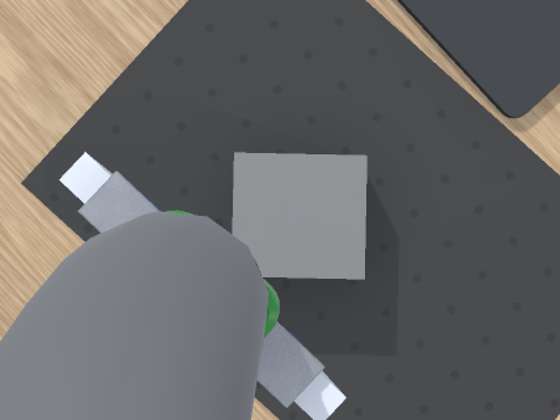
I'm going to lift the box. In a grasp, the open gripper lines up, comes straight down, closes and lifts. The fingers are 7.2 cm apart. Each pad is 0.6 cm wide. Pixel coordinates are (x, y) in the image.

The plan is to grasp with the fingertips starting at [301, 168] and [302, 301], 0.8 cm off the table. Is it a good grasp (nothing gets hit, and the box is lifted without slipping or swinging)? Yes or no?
No
